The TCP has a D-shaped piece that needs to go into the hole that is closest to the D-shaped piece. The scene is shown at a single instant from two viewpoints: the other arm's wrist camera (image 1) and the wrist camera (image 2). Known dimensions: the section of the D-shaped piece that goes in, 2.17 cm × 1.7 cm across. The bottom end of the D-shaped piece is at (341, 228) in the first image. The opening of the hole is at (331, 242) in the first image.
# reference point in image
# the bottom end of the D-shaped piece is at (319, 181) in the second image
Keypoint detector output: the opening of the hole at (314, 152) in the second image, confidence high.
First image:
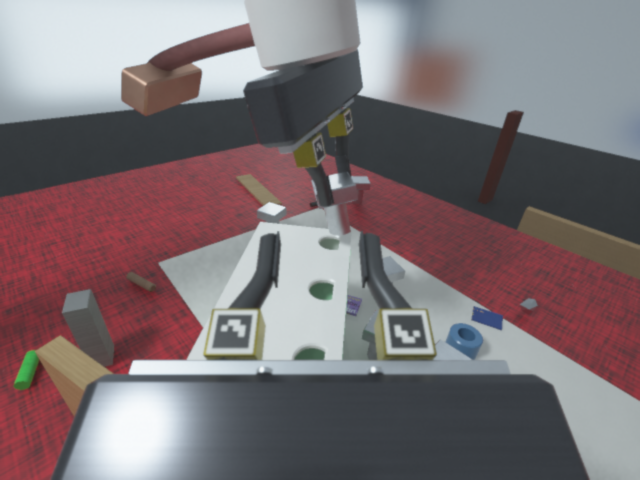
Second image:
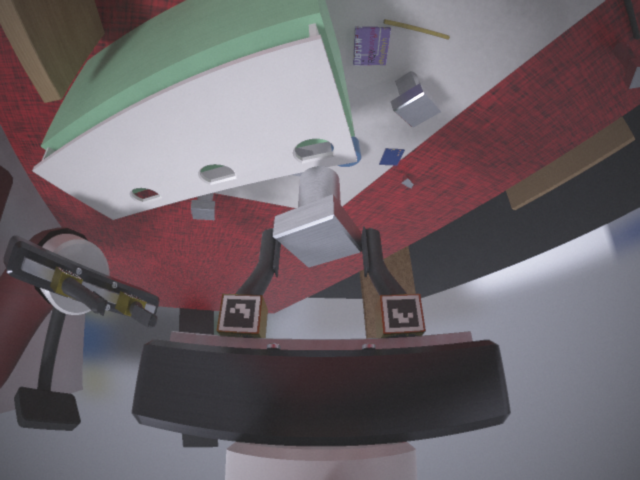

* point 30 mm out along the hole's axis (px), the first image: (334, 211)
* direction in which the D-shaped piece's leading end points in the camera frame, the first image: [0.20, 0.84, 0.51]
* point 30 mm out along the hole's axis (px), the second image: (317, 200)
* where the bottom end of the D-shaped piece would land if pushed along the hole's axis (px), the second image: (318, 159)
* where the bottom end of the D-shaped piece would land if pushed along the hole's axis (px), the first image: (340, 243)
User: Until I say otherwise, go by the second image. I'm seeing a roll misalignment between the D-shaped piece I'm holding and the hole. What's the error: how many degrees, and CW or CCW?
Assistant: 14° CCW
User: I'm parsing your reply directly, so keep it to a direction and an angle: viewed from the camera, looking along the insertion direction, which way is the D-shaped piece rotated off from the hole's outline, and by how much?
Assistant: counterclockwise 14°
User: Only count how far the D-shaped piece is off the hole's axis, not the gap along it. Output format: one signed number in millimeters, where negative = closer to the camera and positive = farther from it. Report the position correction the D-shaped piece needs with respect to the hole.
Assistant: -7.0
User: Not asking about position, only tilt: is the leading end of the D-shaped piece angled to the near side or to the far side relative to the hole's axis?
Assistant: far side
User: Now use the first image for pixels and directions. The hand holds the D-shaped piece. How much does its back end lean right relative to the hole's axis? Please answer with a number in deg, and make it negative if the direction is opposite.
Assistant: -15
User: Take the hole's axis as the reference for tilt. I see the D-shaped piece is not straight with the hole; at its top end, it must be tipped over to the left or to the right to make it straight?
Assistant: It must be tipped to the right.
